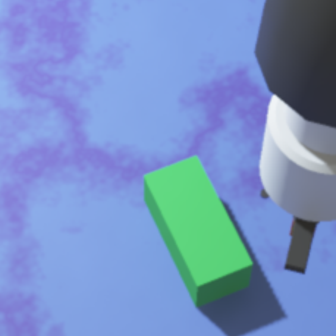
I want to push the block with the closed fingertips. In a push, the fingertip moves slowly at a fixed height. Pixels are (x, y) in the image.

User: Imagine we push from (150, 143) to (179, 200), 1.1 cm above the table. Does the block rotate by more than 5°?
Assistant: No
